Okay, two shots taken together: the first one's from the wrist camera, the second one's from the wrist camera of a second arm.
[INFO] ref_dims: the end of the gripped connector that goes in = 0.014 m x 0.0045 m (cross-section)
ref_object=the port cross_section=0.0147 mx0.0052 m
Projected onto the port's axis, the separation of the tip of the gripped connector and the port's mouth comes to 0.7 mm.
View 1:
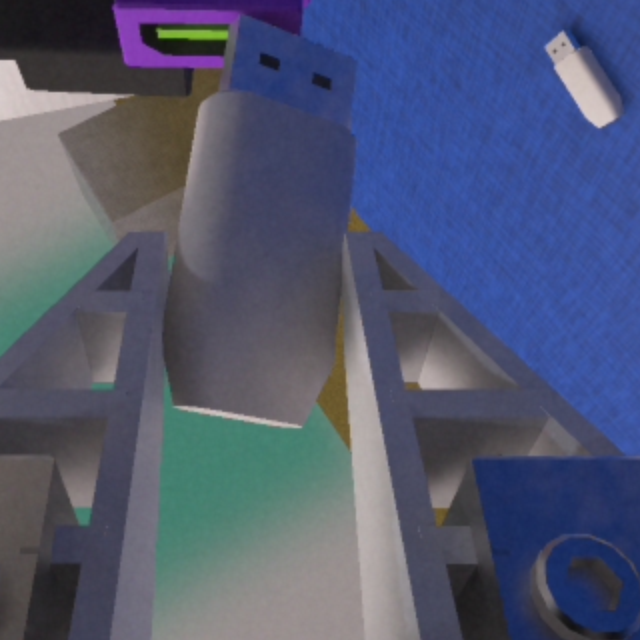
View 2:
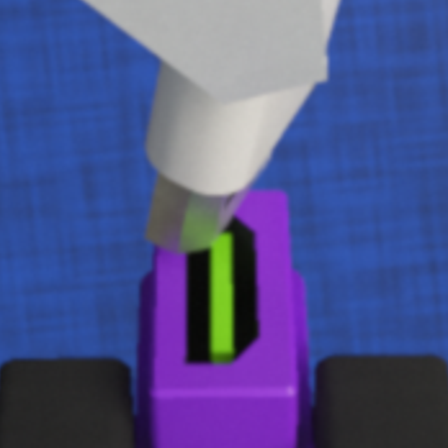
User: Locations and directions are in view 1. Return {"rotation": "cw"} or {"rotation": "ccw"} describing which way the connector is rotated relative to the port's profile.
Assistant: {"rotation": "cw"}
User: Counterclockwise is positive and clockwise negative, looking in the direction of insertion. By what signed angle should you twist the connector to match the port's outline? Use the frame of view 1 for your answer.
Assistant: +27°
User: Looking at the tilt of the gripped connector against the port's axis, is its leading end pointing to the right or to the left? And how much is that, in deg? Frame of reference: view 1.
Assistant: Right, 6°
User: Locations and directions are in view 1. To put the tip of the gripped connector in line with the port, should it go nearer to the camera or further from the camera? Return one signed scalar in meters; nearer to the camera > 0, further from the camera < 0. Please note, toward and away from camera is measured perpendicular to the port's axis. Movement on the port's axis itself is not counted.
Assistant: -0.0006
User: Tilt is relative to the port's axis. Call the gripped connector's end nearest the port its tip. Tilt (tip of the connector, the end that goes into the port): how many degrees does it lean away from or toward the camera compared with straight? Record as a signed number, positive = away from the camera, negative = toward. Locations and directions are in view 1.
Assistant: -9°
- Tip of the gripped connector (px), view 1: x=290, y=44
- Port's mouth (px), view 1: x=209, y=40
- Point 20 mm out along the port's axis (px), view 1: x=199, y=204
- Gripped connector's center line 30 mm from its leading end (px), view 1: x=252, y=319
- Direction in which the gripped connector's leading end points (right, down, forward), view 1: [0.14, -0.95, 0.27]
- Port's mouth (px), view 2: x=221, y=283
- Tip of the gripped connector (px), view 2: x=214, y=191
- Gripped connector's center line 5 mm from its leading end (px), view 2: x=224, y=148
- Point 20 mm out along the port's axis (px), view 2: x=218, y=72
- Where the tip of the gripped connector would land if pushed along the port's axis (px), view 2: x=214, y=197
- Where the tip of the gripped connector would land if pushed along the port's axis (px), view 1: x=290, y=39
